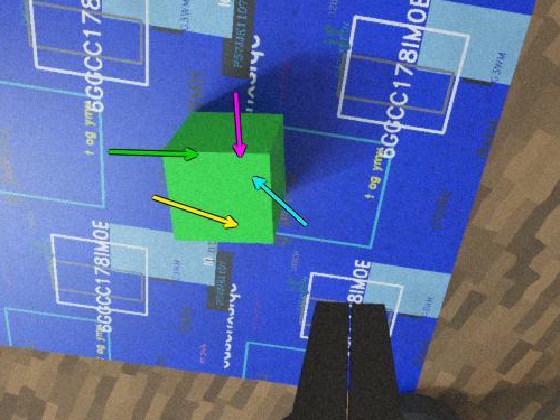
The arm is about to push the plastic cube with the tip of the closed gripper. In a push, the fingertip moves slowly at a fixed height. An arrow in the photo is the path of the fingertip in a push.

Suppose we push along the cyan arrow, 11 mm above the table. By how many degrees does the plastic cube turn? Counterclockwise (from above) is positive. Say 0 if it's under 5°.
0
